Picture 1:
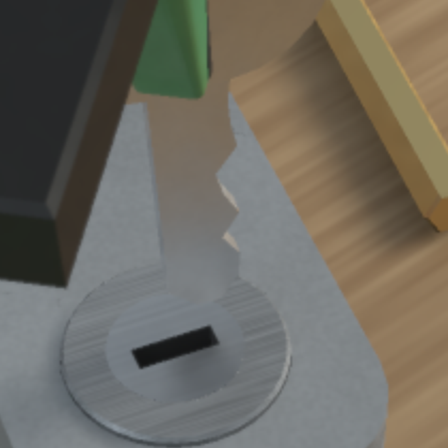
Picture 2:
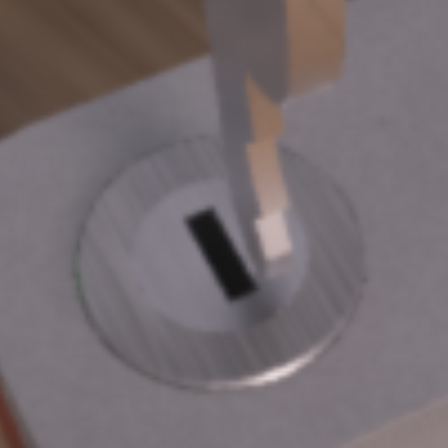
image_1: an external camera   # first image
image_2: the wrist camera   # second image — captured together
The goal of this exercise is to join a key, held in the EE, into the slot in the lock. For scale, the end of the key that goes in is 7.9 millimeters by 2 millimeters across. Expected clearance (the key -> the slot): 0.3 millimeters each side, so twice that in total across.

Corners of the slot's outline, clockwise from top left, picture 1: (130, 350), (210, 325), (219, 344), (139, 369)
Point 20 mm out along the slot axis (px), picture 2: (209, 110)
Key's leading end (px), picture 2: (266, 260)

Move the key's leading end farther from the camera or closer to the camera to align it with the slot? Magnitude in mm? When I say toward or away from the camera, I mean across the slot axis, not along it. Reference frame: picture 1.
Closer, 3.3 mm
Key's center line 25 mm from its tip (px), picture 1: (190, 119)
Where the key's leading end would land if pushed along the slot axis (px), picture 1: (207, 320)

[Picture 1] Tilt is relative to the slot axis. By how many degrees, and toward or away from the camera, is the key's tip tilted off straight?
2 degrees, away from the camera.
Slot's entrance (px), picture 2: (220, 254)
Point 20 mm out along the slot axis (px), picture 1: (168, 209)
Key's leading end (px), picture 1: (206, 293)
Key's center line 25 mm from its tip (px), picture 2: (243, 55)

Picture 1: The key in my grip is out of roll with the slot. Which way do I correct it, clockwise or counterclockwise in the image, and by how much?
Counterclockwise, by 4°.

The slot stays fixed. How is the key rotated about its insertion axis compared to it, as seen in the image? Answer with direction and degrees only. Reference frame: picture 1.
clockwise 4 degrees

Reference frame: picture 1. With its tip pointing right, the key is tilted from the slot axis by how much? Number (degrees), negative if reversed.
2

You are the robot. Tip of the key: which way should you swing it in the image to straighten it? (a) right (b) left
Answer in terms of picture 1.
b
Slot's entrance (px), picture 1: (175, 347)
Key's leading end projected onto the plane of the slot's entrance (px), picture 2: (266, 286)

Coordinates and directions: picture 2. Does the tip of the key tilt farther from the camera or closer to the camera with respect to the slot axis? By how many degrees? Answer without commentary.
Closer, 2°

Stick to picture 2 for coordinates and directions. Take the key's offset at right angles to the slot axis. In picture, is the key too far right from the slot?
Yes

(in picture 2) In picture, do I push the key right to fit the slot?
No
